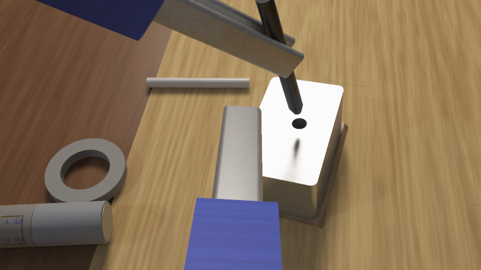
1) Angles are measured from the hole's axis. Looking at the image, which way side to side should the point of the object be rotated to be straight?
Left
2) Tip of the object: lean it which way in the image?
Left
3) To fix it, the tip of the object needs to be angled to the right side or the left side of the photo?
It needs to be angled to the left side.
